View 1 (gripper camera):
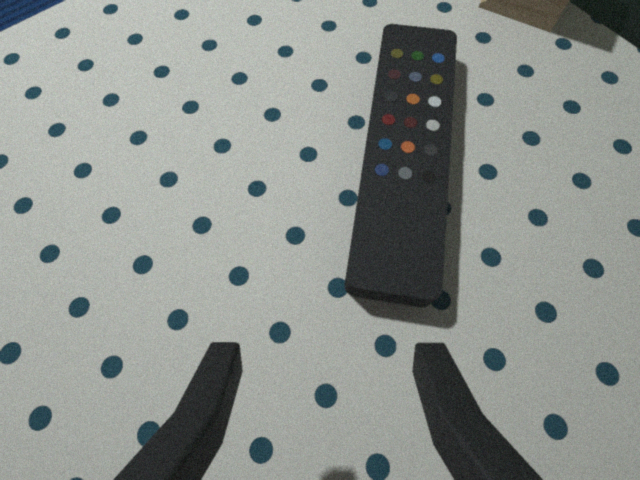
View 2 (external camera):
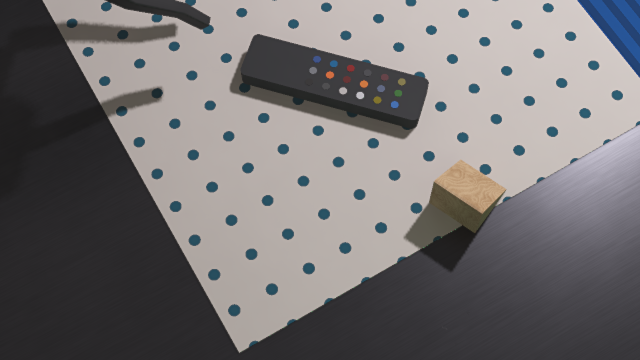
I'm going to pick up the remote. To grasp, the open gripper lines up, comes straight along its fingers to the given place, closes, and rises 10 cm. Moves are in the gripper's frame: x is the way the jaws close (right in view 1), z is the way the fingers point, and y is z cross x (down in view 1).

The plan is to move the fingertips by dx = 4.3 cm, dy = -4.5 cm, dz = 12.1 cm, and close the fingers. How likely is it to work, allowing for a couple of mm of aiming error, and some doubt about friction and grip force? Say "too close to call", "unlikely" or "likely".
likely
